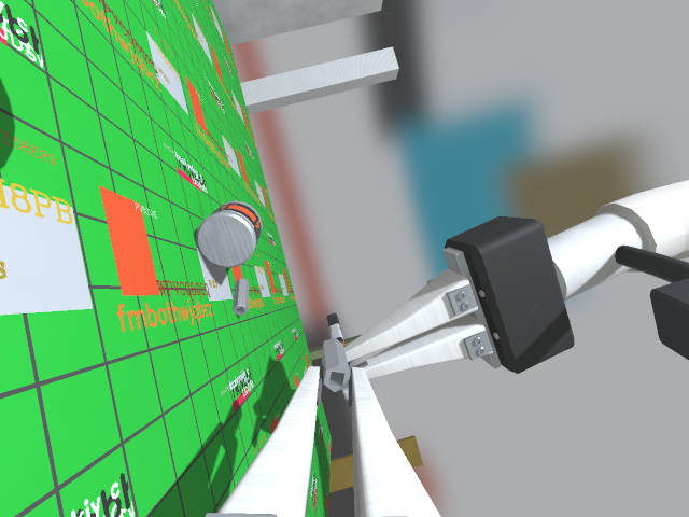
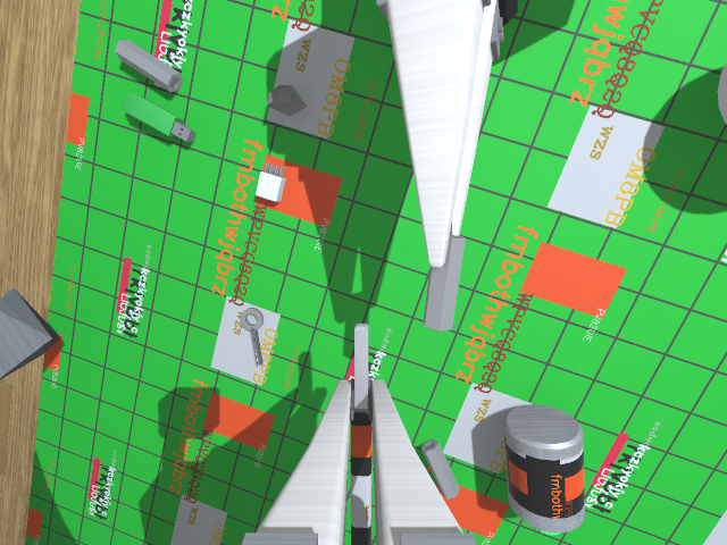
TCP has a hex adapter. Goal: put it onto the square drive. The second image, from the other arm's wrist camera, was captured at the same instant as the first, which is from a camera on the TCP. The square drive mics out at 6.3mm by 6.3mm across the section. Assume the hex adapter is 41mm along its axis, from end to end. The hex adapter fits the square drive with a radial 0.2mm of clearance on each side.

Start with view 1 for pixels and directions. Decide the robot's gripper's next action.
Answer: Swing the hex adapter's rear end 5° further from the camera, pivoting on its leading end. Twist it 30° anticlockwise, as seen from its rear end. Shift the hex adapter 4.5 mm to the right and 33.7 mm further from the camera. Then slide it straight on.
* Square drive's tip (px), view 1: (349, 395)
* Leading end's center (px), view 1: (332, 348)
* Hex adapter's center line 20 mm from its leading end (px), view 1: (334, 361)
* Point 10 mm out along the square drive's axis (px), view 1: (351, 404)
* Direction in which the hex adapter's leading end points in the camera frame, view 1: [-0.09, -0.11, 0.99]
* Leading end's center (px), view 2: (437, 325)
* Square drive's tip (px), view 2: (361, 324)
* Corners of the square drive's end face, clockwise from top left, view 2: (356, 322), (367, 323), (367, 327), (355, 326)
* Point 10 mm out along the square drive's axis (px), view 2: (361, 303)
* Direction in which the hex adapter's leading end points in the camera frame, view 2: [-0.08, 0.97, 0.22]
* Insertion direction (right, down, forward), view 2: [0.00, 0.98, 0.21]
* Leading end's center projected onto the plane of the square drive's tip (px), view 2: (437, 327)
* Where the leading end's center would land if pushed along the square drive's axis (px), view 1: (332, 347)

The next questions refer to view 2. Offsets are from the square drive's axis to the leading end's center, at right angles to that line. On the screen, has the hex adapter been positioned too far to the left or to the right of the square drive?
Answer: It has been positioned too far to the right.

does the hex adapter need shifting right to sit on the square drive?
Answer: no
